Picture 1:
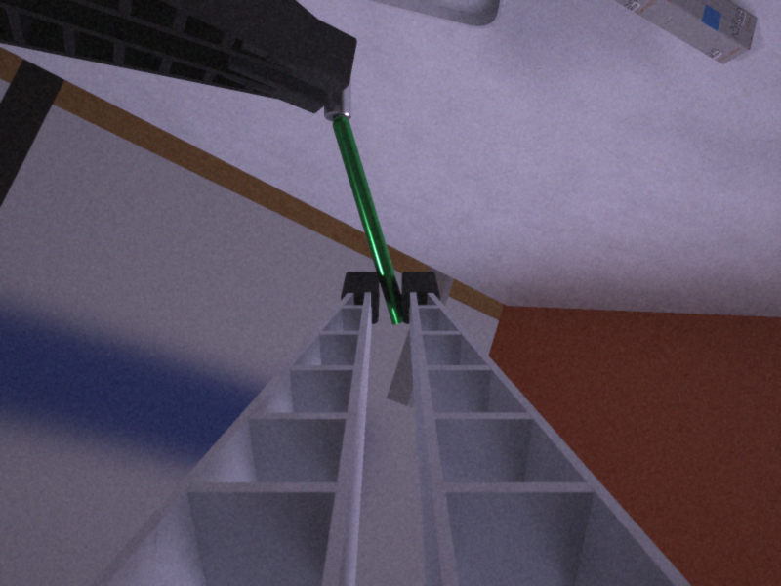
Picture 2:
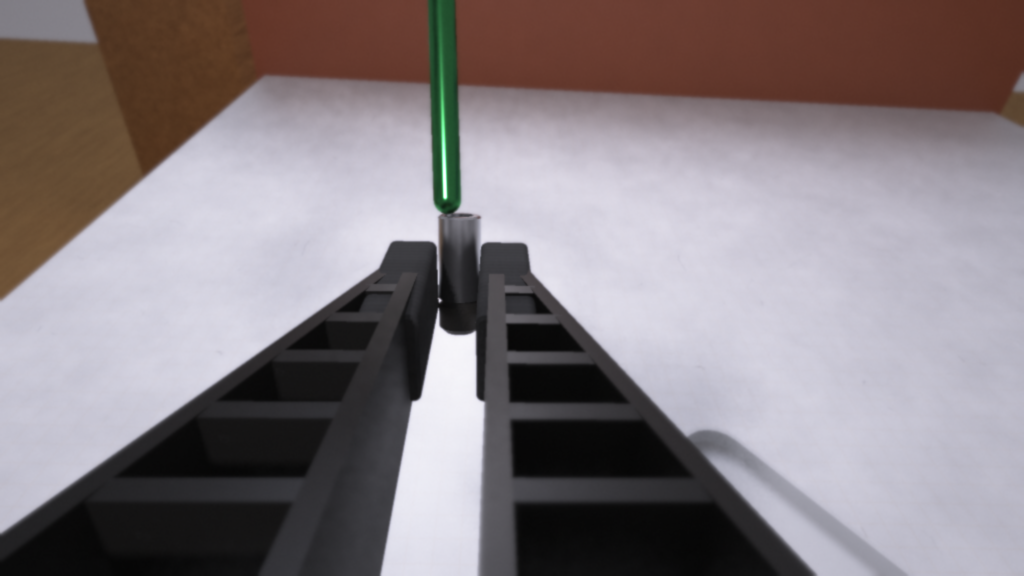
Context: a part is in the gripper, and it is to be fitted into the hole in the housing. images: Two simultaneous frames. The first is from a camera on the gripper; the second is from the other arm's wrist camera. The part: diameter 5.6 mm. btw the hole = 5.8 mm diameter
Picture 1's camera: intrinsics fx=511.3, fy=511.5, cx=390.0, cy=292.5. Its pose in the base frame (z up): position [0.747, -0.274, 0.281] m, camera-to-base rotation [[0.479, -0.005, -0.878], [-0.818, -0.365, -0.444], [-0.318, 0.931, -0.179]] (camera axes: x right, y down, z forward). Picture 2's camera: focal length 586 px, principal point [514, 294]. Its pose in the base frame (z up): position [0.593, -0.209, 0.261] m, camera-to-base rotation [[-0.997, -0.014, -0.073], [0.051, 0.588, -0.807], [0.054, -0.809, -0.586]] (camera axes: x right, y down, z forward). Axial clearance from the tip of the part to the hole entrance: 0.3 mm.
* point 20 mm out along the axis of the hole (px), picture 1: [337, 180]
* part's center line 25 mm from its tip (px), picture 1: [361, 193]
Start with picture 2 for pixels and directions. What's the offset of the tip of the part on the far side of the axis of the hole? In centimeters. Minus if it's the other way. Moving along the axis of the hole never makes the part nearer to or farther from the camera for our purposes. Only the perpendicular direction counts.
-0.1
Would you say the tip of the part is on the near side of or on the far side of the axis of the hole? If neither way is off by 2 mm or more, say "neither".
neither
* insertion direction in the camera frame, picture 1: [0.00, -1.00, 0.02]
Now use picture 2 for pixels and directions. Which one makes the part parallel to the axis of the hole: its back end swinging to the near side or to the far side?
near side
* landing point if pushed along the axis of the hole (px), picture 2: [447, 215]
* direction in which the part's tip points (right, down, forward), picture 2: [0.03, 1.00, -0.05]
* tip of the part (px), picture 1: [338, 116]
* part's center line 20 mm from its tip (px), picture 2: [444, 113]
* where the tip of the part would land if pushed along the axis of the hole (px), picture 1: [338, 115]
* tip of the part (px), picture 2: [447, 213]
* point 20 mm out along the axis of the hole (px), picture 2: [459, 108]
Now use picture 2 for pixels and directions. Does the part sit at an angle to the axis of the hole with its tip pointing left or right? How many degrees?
1.3° right
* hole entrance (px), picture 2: [459, 215]
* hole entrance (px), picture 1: [337, 118]
